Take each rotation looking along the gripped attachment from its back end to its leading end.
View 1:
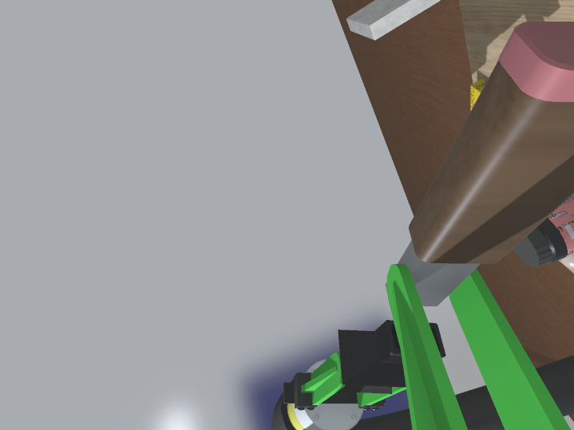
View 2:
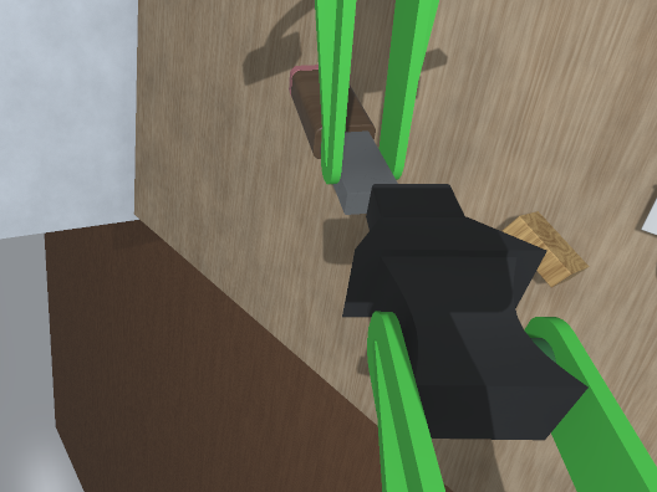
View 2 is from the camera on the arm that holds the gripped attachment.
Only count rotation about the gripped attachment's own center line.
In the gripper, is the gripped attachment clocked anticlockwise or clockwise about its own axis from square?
Anticlockwise

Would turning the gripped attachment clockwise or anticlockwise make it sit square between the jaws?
Clockwise

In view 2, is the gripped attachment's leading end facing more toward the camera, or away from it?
Away

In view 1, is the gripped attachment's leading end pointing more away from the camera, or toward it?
Toward
